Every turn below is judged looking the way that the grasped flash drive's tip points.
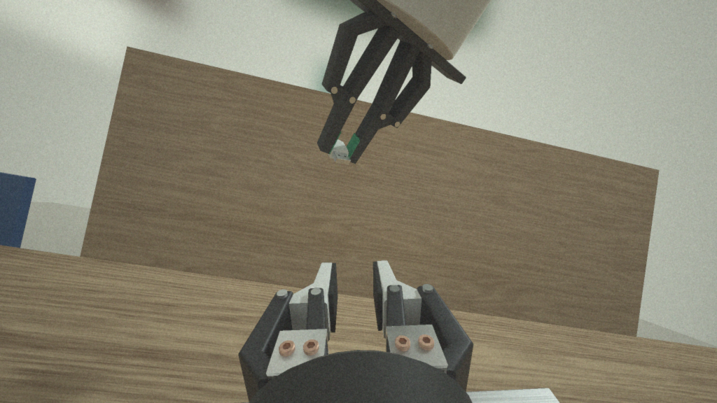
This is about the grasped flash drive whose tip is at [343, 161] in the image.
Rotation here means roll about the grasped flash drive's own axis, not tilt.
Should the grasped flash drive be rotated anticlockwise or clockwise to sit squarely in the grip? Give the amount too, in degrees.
10° anticlockwise
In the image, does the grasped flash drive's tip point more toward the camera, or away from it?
Toward
